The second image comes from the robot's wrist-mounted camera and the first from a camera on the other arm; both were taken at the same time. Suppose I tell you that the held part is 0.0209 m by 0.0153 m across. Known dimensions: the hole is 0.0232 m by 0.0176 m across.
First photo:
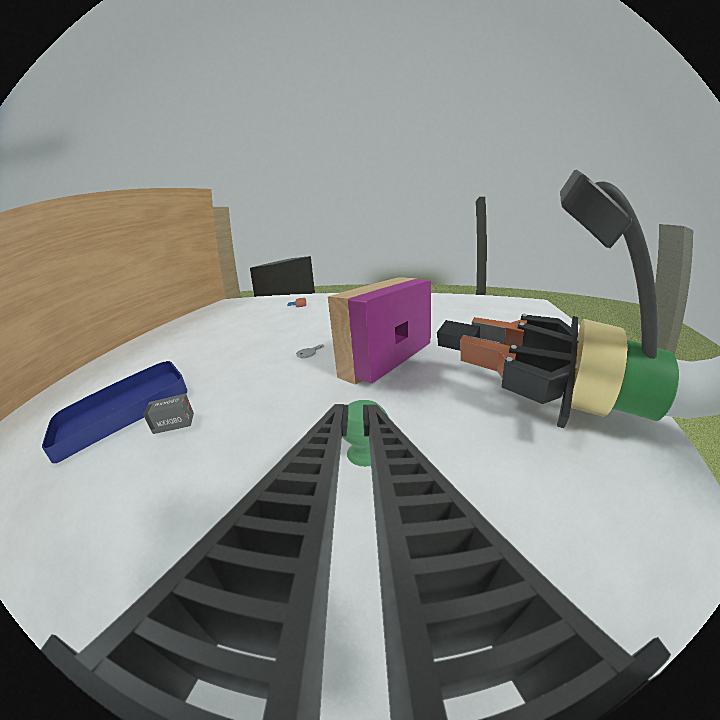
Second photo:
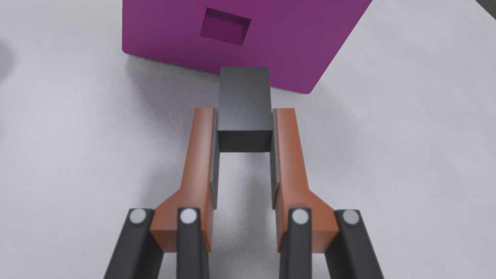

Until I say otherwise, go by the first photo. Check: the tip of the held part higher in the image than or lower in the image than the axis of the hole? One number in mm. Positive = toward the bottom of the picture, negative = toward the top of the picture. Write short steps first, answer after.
Tip at (442, 332), hole at (401, 332)
Gap along the axis ≈ 38.6 mm
Pushed straight in, it lands at (406, 326)
Its miss has a component of 7.3 px toward the top of the picture
Scale that way ≈ 1.01 px/mm
Offset = 7.3 / 1.01 = 7.2 mm
Answer: -7.2
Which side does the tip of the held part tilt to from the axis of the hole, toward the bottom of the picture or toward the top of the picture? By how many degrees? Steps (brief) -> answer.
Tip at (442, 332)
10 mm back along its center line: (451, 334)
If it were straight, that would be at (451, 334)
The difference has a component of 0.0 px toward the bottom of the picture
At about 1.1 px/mm, that's 0.0 / 1.1 = 0.0 mm
Its rear end leans asin(0.0 / 10) = 0° that way
Answer: 0°
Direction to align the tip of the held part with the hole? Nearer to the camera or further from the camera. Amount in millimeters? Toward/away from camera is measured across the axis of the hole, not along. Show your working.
The first photo: tip at (442, 332), hole at (401, 332)
The second photo: tip at (244, 79), hole at (225, 27)
Let g be the gap along the axis, d the offset away from the first photo's camera, and s the offset downward in the first photo
s ≈ -7.2 mm
In the first photo it looks 36.9 mm out along the axis: 0.86 g + 0.51 d + 0.01 s = 36.9
In the second photo it looks 10.1 mm across the axis (right is positive): 0.83 d - 0.56 s = 10.1
Solving: g = 38.7 mm, d = 7.3 mm
Answer: Nearer, 7.3 mm
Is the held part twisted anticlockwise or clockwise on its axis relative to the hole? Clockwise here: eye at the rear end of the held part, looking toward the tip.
Anticlockwise
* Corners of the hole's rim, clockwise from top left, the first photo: (394, 327), (407, 320), (408, 337), (395, 344)
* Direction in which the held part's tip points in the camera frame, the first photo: [-0.76, -0.21, 0.61]
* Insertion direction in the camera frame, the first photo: [-0.76, -0.21, 0.62]
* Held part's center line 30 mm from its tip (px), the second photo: (244, 133)
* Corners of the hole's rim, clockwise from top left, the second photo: (206, 7), (251, 19), (241, 46), (199, 35)
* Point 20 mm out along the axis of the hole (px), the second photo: (223, 53)
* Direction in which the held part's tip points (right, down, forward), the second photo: [0.00, -0.82, 0.57]
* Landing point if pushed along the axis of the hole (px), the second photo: (245, 26)
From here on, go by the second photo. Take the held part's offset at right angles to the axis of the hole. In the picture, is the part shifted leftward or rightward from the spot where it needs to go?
It's shifted rightward.
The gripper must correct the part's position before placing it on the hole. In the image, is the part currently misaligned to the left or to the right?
To the right
